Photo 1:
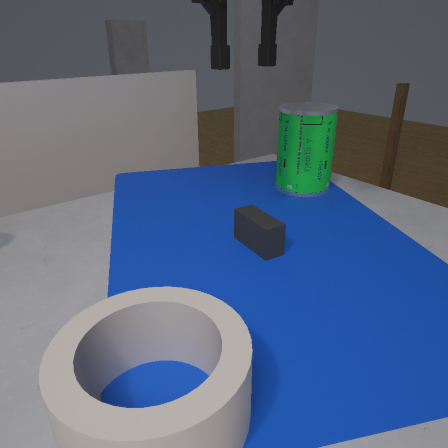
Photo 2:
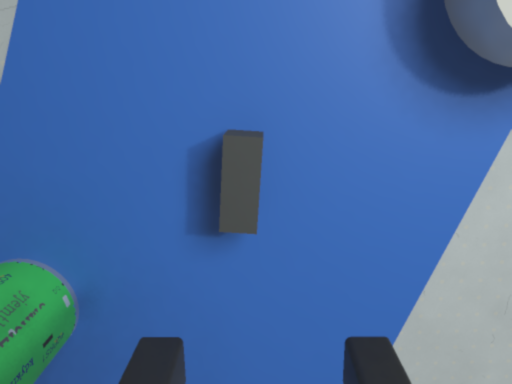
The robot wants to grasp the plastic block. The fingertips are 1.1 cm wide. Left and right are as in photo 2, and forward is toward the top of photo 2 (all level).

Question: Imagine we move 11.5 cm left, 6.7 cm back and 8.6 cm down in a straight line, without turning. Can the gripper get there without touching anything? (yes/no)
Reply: no
